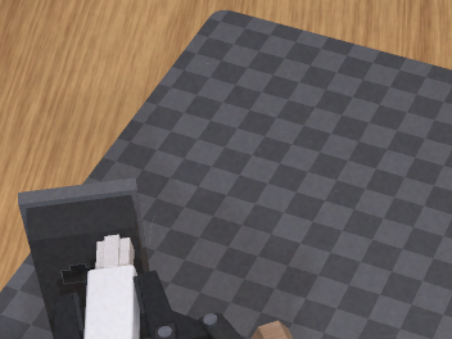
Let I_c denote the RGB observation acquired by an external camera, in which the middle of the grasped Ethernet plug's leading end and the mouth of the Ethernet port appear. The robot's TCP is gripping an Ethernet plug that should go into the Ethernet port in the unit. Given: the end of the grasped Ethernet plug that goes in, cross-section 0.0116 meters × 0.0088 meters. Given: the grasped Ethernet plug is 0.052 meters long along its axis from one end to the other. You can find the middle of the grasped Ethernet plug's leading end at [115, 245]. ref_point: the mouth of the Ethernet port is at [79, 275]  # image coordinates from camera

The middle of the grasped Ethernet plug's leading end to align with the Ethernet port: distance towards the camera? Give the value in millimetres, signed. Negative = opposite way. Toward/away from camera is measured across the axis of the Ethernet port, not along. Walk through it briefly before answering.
Leading end at [115, 245], Ethernet port at [79, 275]
Gap along the axis ≈ 0.8 mm
Pushed straight in, it lands at [115, 243]
Its miss has a component of 28.0 px towards the camera
Scale that way ≈ 1.89 px/mm
Offset = 28.0 / 1.89 = 14.8 mm
=> -14.8
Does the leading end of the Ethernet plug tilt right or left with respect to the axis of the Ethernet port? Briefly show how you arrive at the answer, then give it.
Leading end at [115, 245]
30 mm back along its center line: [113, 311]
If it were straight, that would be at [123, 310]
The difference has a component of 10.3 px left
At about 3.02 px/mm, that's 10.3 / 3.02 = 3.4 mm
Its rear end leans asin(3.4 / 30) = 7° that way, so its leading end points right
=> right
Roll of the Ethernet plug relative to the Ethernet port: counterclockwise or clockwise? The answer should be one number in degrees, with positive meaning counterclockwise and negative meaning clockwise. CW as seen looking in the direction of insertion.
7
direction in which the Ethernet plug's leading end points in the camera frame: [-0.09, -0.77, 0.63]
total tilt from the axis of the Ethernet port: 7°
